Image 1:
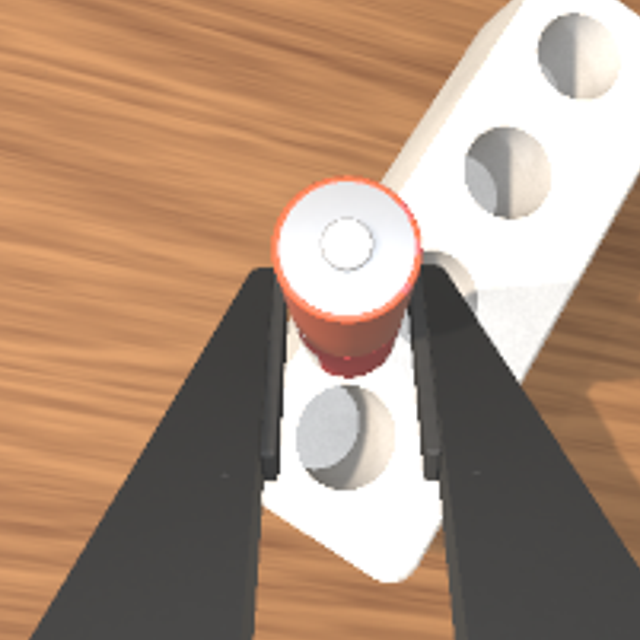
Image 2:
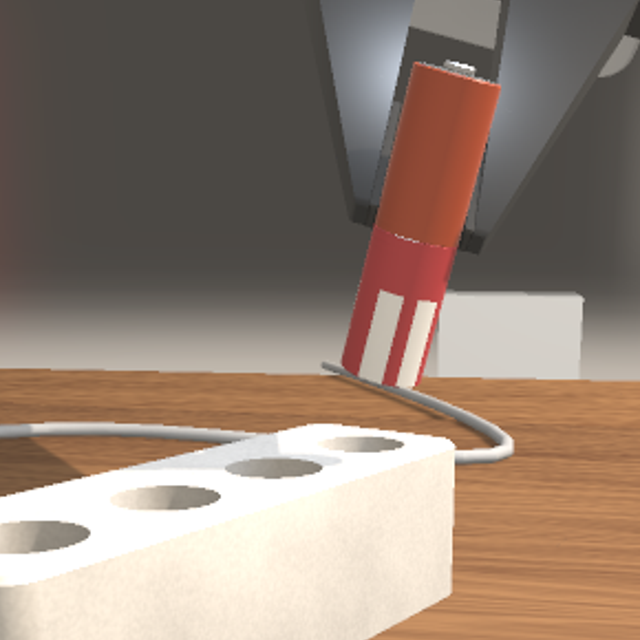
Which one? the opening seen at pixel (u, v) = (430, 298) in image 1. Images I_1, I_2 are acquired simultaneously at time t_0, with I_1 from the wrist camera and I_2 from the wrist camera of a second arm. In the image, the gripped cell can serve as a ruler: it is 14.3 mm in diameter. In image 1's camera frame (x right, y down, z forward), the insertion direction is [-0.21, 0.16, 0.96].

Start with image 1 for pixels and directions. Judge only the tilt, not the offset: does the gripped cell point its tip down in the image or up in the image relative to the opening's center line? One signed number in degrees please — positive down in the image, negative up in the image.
9.6

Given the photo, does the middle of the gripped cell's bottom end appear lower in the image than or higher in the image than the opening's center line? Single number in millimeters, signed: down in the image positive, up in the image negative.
3

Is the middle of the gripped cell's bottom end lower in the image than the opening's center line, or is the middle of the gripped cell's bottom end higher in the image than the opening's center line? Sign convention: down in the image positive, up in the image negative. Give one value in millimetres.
3

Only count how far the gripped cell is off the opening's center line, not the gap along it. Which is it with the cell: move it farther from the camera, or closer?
Move it farther from the camera, 19 mm.

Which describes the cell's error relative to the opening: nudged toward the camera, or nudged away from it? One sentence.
It's nudged toward the camera.

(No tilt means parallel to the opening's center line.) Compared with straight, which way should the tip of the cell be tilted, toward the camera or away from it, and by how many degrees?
Toward the camera, 12.6°

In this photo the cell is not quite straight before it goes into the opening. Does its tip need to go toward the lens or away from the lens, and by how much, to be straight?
Toward the lens, 12.6°

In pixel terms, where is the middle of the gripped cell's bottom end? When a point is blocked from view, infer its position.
(348, 329)

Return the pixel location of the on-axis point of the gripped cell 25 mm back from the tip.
(347, 297)

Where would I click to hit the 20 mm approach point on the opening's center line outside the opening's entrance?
(474, 292)

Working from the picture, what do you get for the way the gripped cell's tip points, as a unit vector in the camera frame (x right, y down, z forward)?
[0.03, 0.31, 0.95]

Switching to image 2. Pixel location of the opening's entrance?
(274, 467)

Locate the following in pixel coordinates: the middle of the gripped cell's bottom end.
(380, 374)

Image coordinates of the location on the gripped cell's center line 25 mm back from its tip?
(417, 231)

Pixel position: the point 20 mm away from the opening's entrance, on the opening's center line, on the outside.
(272, 350)

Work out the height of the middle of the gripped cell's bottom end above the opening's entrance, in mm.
16

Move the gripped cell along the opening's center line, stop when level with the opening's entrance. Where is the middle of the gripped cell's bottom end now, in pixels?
(379, 462)

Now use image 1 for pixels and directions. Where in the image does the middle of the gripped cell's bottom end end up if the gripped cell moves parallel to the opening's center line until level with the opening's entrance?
(326, 330)

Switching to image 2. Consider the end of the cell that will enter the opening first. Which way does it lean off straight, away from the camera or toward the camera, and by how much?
Away from the camera, 8.9°

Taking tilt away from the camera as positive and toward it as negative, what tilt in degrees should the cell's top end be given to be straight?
+8.9°
